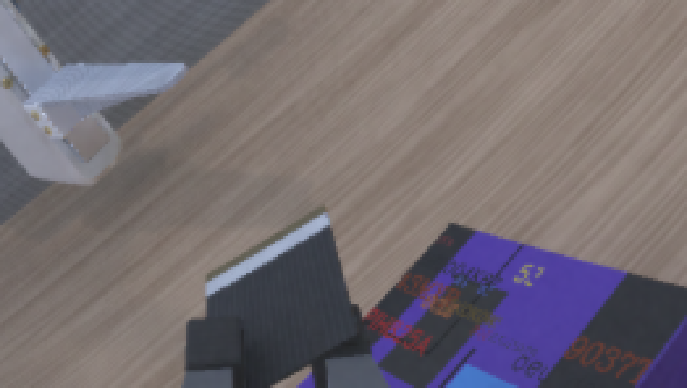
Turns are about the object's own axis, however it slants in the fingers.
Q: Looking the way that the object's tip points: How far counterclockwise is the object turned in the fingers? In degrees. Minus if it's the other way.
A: +28
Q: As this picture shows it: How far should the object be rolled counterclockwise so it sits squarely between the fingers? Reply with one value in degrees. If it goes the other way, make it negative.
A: -28
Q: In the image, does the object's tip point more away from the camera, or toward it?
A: Away
